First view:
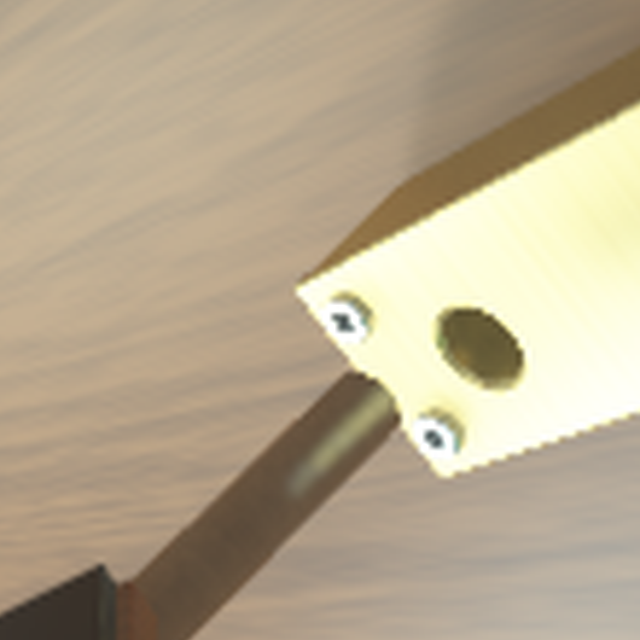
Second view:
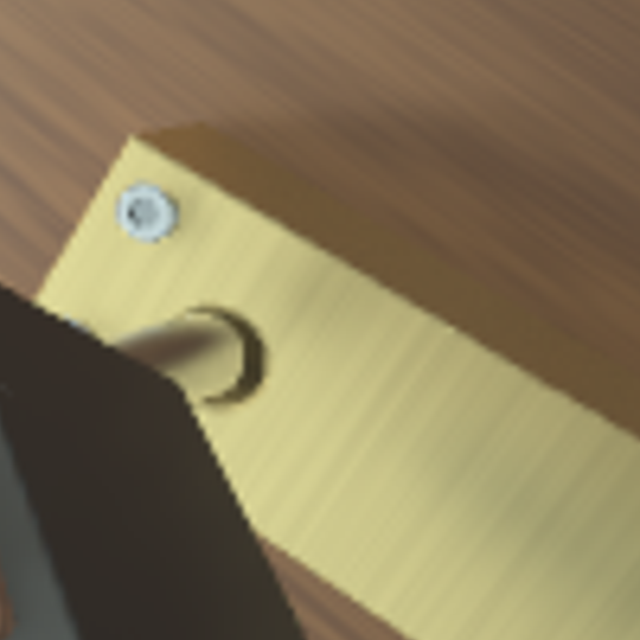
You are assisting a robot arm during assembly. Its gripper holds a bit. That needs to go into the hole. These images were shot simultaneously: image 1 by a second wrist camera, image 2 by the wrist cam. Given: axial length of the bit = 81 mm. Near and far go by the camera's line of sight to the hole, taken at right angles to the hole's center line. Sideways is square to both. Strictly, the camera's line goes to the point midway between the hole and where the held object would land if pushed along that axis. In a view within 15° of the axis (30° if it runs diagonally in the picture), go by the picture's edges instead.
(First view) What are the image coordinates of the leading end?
[373, 397]
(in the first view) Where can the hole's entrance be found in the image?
[478, 348]
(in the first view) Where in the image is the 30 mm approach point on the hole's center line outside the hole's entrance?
[311, 532]
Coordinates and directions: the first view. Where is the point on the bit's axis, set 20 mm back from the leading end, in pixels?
[245, 526]
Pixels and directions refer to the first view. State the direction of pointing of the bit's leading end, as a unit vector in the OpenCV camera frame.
[0.65, -0.58, 0.49]
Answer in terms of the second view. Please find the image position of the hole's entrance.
[214, 359]
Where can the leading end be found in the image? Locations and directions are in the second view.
[204, 353]
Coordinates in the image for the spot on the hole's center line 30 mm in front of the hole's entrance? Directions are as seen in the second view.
[100, 412]
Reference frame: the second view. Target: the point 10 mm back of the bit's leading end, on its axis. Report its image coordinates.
[164, 366]
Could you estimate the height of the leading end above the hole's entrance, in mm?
16.1
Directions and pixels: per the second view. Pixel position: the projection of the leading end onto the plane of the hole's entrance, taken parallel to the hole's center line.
[259, 328]
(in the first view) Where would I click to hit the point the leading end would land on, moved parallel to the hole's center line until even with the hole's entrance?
[461, 304]
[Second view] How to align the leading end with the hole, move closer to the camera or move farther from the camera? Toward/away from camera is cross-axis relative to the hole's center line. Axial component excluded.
farther
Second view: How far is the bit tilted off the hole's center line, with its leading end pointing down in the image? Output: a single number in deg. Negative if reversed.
2
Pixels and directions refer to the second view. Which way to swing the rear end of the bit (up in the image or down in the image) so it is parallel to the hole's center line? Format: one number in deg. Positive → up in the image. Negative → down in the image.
-2
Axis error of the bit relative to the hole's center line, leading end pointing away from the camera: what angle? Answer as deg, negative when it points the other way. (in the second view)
0
